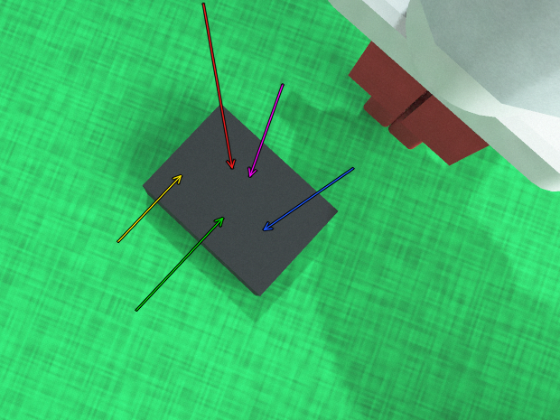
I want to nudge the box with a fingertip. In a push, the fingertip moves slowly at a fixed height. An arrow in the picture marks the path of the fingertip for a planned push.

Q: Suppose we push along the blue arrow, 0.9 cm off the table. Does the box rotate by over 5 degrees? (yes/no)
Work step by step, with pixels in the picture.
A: The push goes from [353, 168] to [264, 229].
In the picture, it goes mostly left.
The center of mass is at [238, 202].
The push's line passes below the center of mass.
Pushing left, below the center of mass, turns it clockwise.
Answer: yes
